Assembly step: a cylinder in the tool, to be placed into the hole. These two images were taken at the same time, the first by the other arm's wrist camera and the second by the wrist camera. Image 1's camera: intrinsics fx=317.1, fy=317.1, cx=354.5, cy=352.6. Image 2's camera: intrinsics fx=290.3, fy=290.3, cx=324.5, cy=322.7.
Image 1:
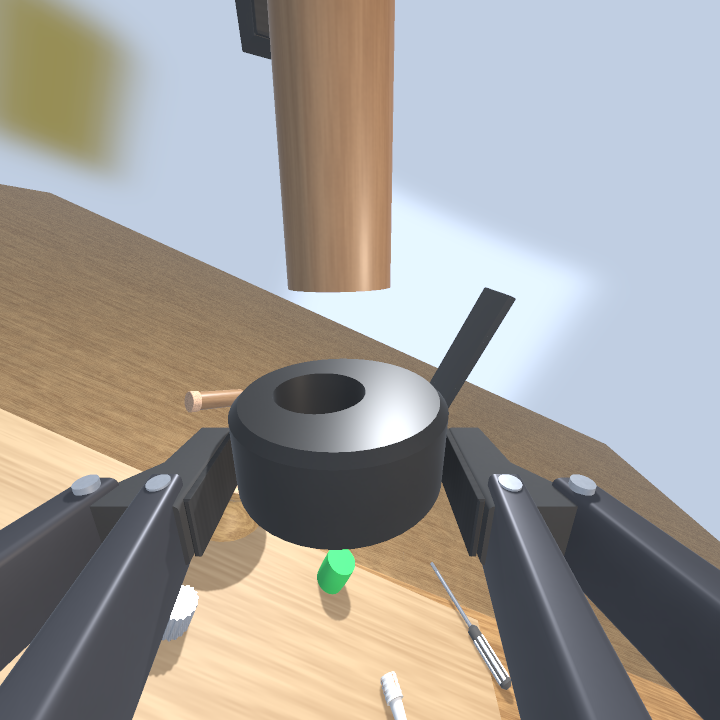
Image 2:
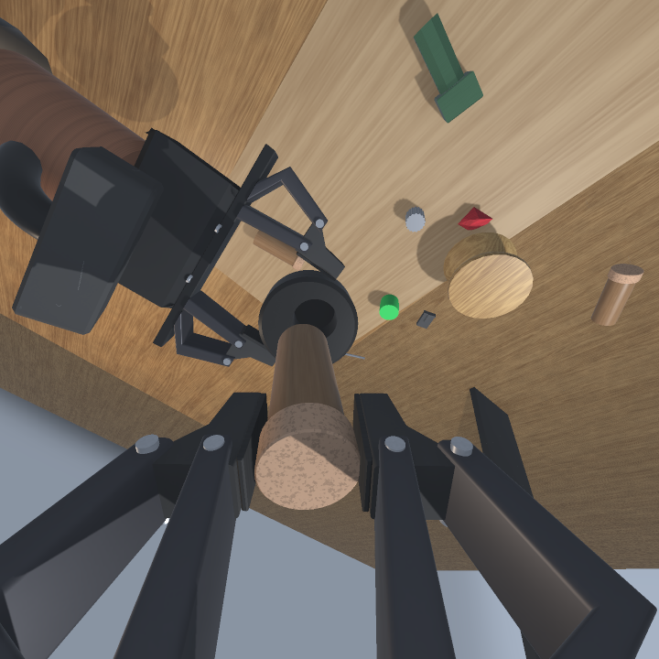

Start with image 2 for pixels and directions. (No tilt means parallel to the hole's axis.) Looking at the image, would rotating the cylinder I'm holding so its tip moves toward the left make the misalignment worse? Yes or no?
Yes

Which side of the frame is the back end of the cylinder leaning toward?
Right

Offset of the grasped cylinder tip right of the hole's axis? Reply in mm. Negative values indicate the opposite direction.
-6.4

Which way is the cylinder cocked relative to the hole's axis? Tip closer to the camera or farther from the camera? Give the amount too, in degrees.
0.8 deg closer

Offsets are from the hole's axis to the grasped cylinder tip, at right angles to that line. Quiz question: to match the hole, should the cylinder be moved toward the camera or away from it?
Toward it
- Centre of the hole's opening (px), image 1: (319, 390)
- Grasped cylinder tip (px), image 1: (339, 287)
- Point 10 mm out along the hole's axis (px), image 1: (318, 357)
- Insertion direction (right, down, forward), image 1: [0.00, 0.95, 0.33]
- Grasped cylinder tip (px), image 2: (302, 346)
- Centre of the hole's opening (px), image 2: (315, 320)
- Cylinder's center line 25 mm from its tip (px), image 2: (304, 373)
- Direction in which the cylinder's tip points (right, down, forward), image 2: [-0.09, -0.36, 0.93]
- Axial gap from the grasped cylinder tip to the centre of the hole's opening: 29.5 mm
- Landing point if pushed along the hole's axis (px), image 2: (304, 325)
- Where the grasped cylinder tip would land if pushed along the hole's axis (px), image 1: (341, 396)
